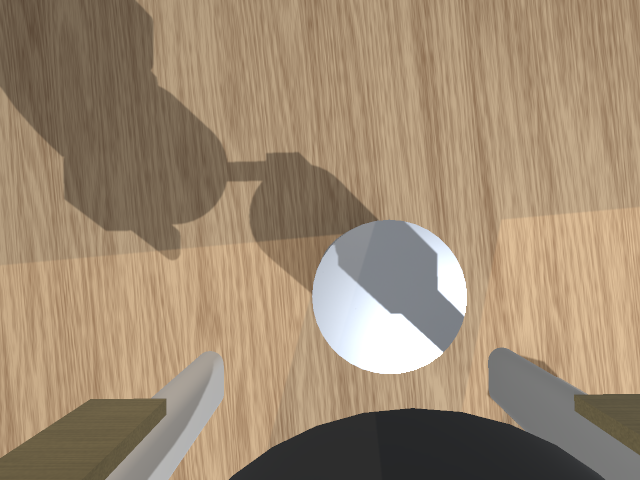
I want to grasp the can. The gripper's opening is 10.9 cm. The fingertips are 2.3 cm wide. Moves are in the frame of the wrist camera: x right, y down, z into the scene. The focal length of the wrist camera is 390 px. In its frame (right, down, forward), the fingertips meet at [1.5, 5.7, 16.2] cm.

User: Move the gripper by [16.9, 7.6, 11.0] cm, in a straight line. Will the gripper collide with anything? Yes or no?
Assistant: No
